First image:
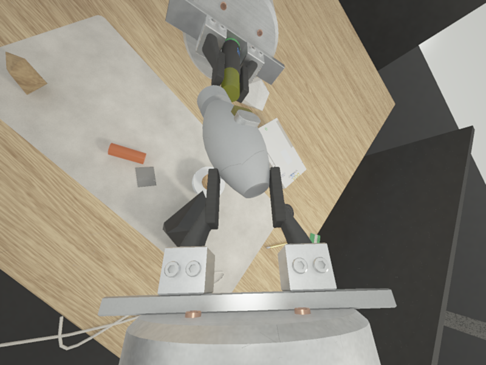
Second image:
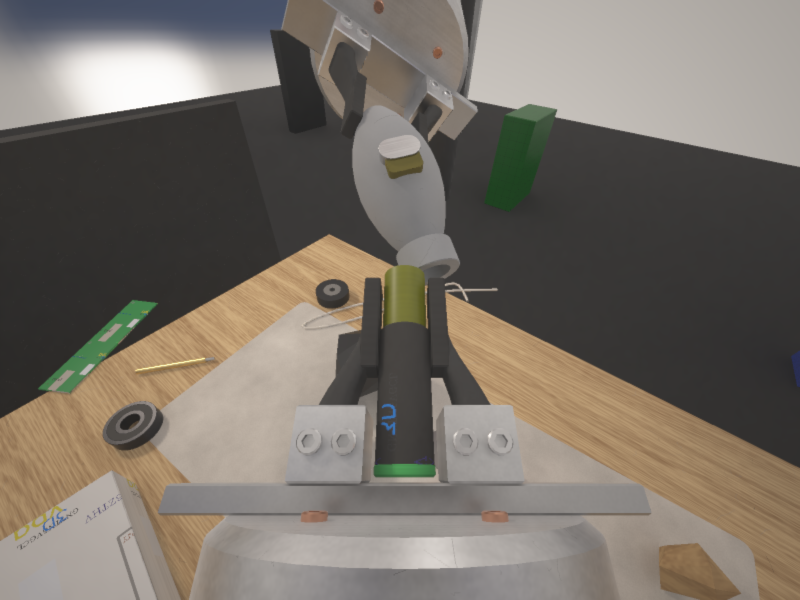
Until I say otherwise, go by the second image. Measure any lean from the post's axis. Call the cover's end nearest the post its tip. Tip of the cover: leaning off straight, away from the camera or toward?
Away

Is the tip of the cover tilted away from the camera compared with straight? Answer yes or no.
yes

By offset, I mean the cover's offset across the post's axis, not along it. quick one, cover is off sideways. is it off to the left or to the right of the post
to the right

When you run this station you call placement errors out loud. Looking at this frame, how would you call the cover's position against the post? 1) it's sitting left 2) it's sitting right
2

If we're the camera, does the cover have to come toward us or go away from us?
toward us

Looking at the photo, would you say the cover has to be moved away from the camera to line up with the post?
No

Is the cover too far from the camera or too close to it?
Too far from the camera, by 7.3 mm.

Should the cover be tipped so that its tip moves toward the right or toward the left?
Its tip should move toward the left.

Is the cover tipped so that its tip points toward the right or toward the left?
Its tip points toward the right.

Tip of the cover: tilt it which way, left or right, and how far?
17° to the left
